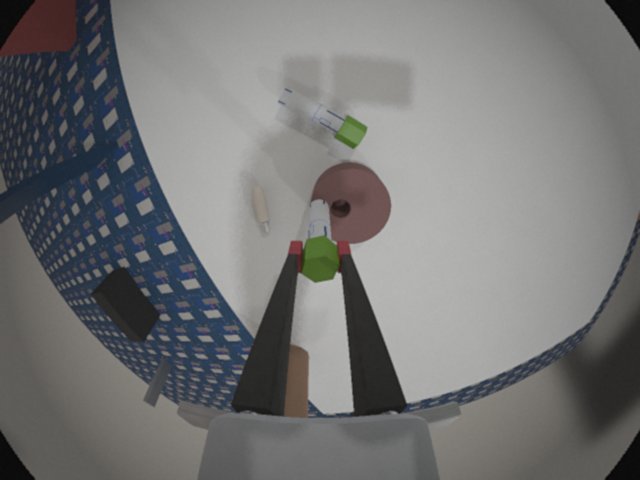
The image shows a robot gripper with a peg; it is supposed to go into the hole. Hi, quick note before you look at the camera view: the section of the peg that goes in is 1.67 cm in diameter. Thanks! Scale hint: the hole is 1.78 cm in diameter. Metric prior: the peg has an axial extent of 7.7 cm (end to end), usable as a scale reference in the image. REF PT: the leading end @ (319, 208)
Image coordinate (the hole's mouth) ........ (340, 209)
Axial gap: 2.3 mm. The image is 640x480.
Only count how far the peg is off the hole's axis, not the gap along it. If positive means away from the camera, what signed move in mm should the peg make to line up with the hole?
+2 mm

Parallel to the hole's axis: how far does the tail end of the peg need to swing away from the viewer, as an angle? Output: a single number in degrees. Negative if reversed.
-6

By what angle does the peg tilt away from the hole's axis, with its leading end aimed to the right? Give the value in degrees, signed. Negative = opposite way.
-3

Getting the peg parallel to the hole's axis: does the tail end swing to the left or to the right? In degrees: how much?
3 degrees left
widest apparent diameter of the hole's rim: 20 px
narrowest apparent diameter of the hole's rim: 18 px
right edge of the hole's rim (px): (350, 209)
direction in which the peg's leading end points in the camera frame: [-0.01, -0.59, 0.81]
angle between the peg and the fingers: 8 degrees
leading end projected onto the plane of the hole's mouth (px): (319, 207)
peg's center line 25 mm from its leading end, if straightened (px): (317, 220)
